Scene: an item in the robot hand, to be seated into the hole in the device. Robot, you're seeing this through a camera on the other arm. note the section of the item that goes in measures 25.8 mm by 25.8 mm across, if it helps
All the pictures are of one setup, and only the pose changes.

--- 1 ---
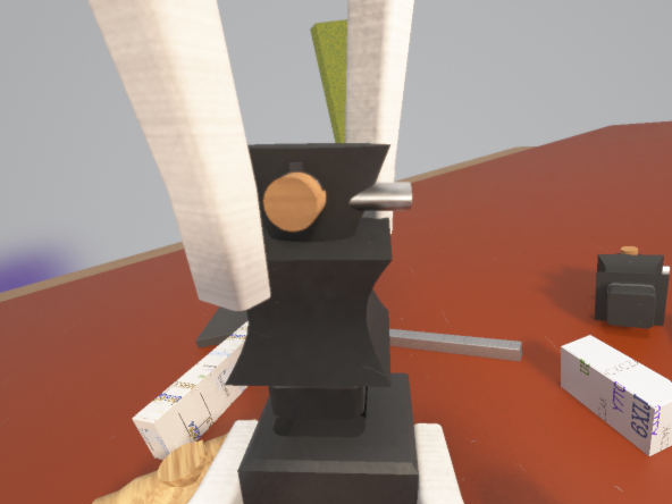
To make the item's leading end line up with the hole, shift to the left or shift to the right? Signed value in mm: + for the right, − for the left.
0
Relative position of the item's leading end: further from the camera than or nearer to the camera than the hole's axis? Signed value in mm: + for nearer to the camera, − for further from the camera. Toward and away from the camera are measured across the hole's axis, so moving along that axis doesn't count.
0
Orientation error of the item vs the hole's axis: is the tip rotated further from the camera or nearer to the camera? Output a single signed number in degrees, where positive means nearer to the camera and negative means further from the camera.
0
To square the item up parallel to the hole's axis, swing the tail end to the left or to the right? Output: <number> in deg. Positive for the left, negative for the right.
-1
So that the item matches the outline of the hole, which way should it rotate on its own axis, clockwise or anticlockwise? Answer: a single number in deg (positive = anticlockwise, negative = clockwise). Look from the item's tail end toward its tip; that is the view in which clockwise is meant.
0
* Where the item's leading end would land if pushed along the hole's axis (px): (324, 403)
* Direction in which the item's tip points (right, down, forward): [0.01, 0.93, 0.36]

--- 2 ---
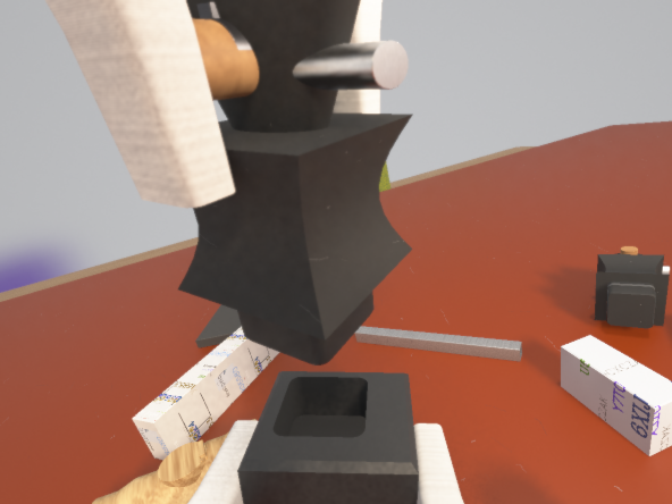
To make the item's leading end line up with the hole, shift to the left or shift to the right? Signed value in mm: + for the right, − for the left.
2
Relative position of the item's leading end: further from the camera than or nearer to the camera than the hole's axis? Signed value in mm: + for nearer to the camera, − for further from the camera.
6
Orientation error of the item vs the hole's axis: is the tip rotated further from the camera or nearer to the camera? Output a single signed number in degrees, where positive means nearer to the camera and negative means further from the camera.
-8
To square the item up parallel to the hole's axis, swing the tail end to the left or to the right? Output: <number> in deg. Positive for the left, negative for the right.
-4
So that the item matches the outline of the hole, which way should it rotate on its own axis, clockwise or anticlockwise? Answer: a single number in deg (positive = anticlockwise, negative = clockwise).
27
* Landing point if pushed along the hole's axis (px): (318, 419)
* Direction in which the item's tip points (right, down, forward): [0.05, 0.87, 0.50]

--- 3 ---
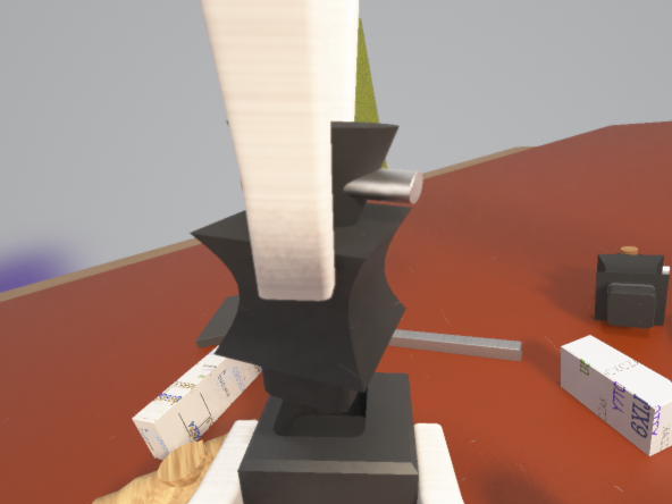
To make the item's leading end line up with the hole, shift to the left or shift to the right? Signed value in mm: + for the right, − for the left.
0
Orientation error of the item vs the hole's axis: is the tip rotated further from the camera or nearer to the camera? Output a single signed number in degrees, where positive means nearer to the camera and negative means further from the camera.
-4
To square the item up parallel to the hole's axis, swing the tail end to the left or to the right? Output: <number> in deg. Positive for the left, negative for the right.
1
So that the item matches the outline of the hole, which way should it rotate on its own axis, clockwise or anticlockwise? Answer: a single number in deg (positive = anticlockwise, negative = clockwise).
17
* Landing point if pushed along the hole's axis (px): (324, 403)
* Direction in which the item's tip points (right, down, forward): [-0.02, 0.91, 0.42]

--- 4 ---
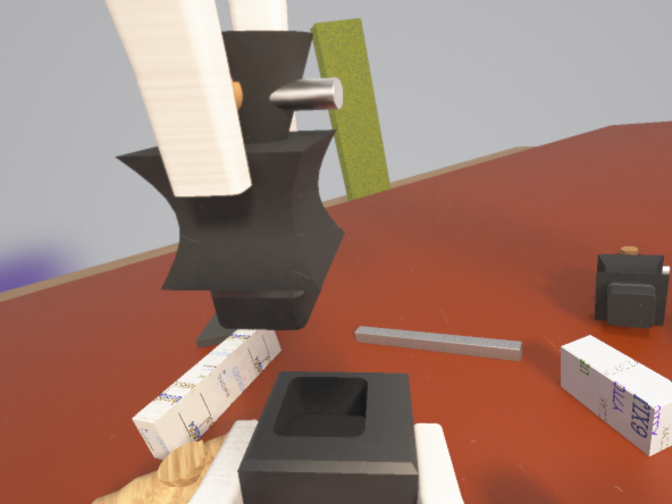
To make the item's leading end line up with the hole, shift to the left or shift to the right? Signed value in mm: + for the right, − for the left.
12
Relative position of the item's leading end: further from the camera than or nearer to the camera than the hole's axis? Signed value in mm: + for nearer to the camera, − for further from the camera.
-14
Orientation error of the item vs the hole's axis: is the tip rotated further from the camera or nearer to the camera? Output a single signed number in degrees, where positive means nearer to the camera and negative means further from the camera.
-5
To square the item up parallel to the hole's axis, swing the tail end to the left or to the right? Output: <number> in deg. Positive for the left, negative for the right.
-3
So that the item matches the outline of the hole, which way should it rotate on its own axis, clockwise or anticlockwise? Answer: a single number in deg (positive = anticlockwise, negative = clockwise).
4
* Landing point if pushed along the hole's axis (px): (283, 381)
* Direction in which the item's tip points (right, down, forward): [0.04, 0.89, 0.45]
